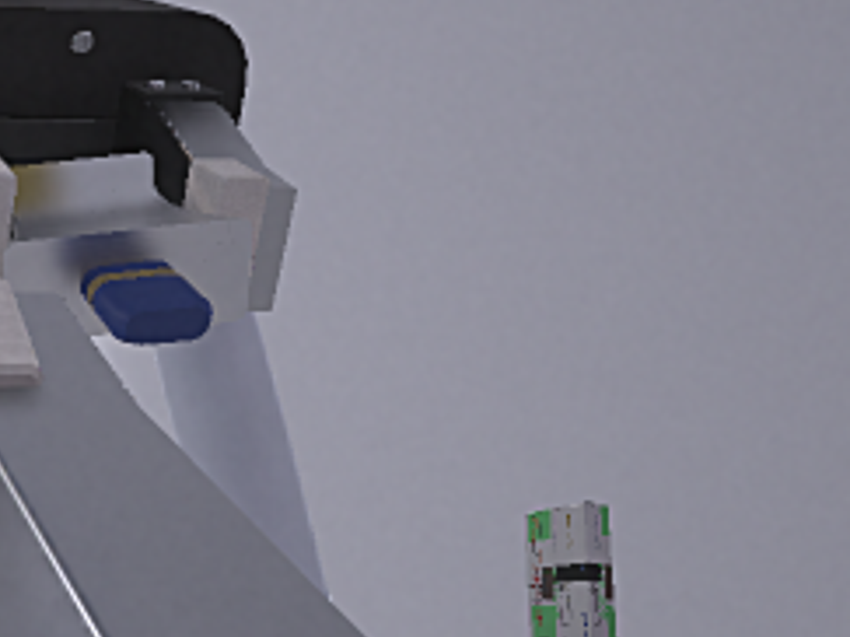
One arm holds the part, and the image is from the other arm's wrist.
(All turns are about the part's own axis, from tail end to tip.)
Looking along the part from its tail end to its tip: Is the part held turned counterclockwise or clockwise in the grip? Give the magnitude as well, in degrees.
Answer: clockwise, 7.4°
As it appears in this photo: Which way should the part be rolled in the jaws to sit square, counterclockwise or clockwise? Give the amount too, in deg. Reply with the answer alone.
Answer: clockwise, 7.4°
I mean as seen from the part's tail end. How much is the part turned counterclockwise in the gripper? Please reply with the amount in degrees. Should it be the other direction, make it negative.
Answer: -7.4
